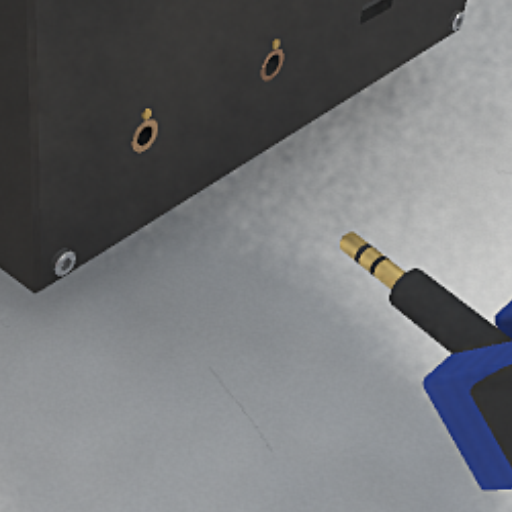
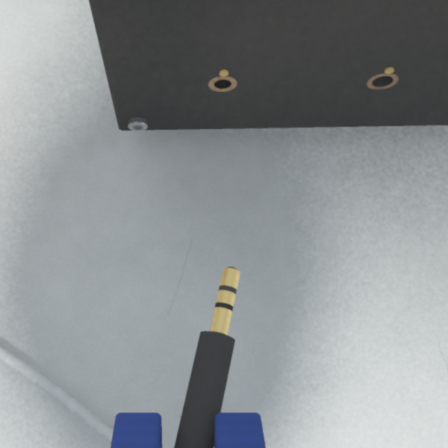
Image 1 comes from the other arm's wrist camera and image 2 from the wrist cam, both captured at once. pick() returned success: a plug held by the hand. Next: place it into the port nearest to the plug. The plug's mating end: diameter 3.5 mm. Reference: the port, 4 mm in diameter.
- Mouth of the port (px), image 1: (144, 135)
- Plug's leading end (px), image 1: (345, 239)
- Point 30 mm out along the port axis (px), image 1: (273, 212)
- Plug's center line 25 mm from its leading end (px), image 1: (460, 329)
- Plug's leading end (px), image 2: (232, 268)
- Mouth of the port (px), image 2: (222, 84)
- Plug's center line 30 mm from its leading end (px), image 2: (199, 422)
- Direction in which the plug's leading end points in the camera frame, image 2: [0.23, -0.89, 0.38]
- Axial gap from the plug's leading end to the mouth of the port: 44.2 mm
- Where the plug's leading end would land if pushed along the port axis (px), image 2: (223, 77)
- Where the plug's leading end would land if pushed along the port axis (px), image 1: (146, 122)

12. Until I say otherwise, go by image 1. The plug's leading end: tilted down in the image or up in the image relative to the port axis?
Up

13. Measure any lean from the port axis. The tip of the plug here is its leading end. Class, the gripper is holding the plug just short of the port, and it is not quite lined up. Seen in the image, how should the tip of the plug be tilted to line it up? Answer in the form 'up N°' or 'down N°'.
down 7°

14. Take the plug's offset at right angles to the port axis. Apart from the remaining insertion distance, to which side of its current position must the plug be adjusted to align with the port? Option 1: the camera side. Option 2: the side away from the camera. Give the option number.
2

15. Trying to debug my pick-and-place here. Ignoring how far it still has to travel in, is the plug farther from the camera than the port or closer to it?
Closer

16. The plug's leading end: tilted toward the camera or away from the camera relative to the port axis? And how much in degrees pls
Away, 13°
